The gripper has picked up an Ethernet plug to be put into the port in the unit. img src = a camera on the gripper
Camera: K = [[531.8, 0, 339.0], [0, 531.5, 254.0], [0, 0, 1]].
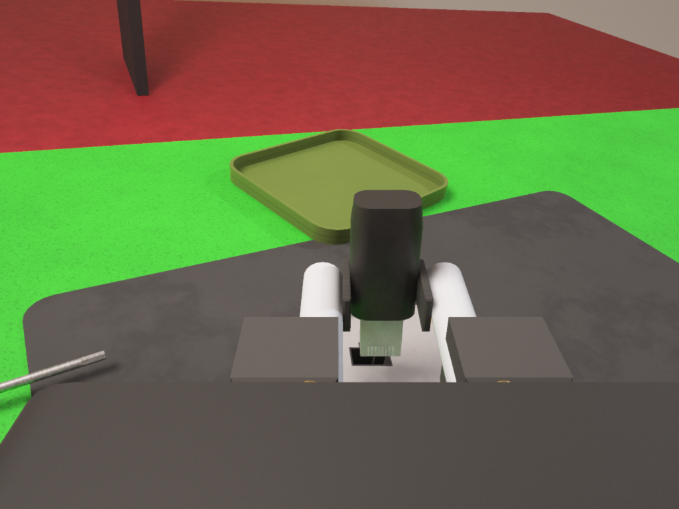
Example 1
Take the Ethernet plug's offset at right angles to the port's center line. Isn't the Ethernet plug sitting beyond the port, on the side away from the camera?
No

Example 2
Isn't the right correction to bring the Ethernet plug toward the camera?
No

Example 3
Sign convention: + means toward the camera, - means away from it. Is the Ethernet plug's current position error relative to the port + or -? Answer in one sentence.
The error is +.

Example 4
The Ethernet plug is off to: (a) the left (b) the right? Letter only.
b

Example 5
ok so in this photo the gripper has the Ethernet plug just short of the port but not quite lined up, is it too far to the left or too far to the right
too far to the right

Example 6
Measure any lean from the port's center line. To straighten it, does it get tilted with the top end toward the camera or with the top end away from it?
Top toward

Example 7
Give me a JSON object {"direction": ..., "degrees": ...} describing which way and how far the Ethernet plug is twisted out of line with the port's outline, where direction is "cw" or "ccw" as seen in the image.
{"direction": "cw", "degrees": 6}

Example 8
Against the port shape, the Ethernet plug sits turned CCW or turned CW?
CW

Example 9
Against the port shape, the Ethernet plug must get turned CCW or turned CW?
CCW

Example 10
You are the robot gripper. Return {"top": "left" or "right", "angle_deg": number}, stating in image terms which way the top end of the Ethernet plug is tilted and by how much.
{"top": "left", "angle_deg": 7}

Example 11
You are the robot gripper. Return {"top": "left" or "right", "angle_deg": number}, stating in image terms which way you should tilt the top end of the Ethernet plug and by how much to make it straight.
{"top": "right", "angle_deg": 7}

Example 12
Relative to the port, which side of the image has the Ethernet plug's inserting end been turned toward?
Right
